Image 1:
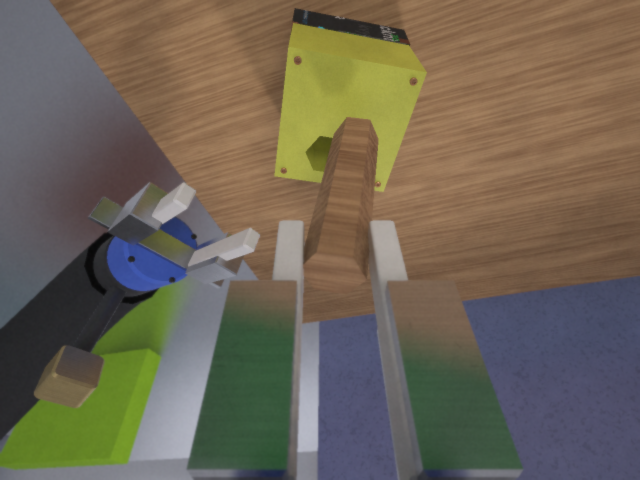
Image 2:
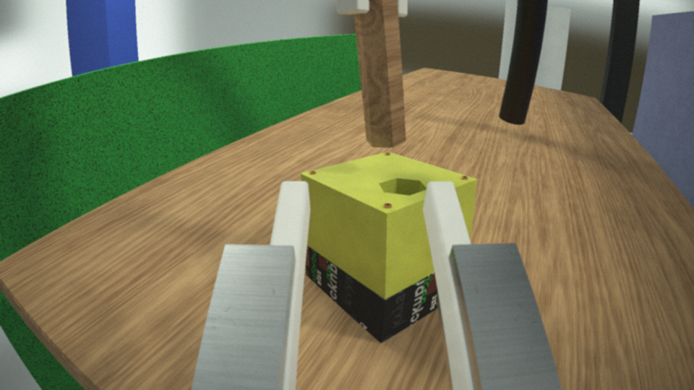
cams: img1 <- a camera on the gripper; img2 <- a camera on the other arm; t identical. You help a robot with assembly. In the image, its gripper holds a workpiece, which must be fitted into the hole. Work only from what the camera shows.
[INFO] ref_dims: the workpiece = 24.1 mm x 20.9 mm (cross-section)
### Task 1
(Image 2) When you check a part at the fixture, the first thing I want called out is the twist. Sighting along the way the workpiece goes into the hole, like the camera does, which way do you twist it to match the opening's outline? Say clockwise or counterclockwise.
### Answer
clockwise
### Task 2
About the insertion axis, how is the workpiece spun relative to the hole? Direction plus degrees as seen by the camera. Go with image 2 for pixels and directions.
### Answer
CCW 7.1°
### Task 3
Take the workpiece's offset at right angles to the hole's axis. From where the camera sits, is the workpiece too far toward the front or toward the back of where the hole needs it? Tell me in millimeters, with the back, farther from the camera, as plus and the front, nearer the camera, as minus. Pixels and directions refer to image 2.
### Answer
+25.1 mm
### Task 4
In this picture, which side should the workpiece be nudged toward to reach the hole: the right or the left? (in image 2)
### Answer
It should be nudged toward the right.
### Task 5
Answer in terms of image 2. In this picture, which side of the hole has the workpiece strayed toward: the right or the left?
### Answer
It has strayed toward the left.
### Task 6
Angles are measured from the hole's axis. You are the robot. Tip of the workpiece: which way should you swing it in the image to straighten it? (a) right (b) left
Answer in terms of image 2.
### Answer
b
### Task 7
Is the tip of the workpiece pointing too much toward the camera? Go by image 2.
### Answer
No
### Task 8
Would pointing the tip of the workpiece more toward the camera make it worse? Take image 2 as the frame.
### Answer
No
